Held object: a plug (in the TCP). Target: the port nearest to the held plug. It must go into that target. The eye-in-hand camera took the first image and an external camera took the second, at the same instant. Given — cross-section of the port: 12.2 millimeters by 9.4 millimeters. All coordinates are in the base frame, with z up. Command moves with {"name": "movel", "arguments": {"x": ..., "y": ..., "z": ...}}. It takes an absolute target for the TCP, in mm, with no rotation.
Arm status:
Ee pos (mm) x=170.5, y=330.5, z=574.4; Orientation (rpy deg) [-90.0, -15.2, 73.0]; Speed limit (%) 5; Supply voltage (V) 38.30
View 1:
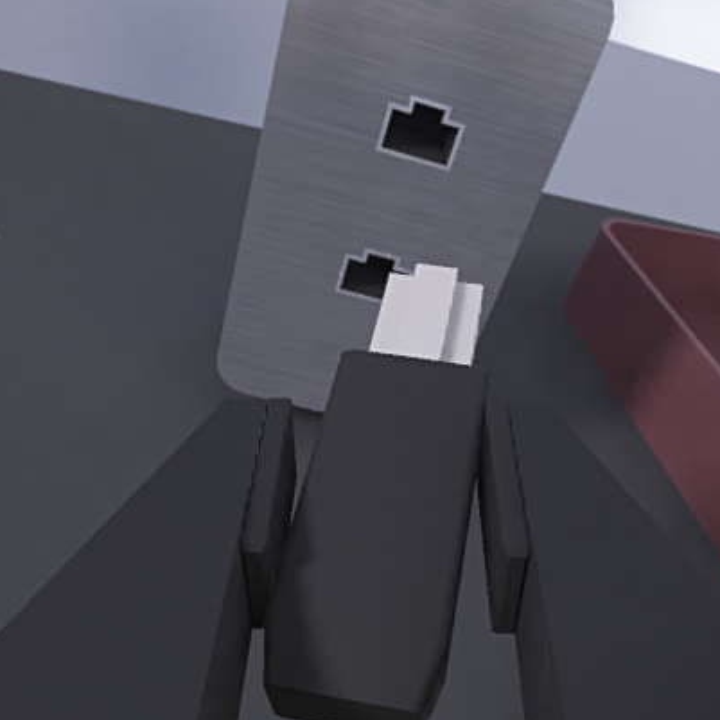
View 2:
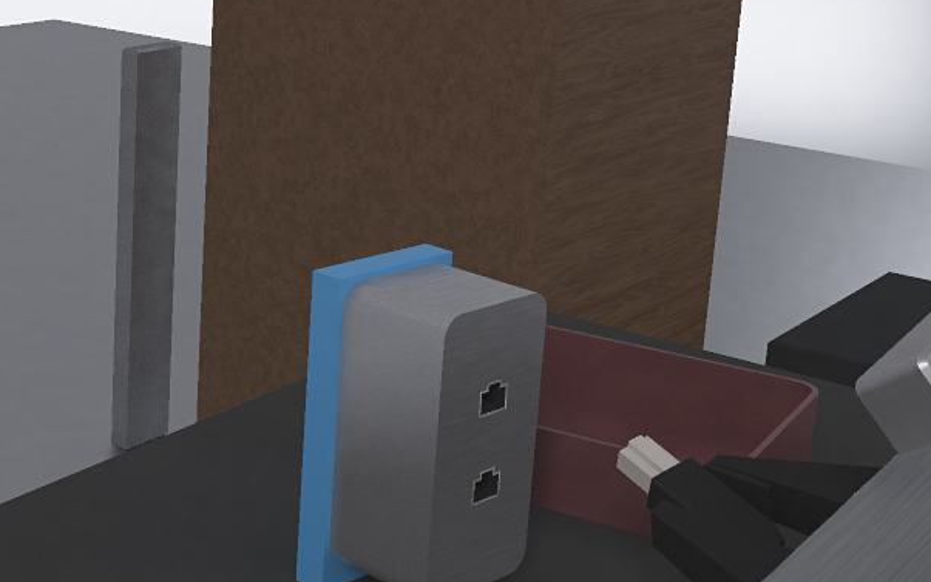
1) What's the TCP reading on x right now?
170.5 mm
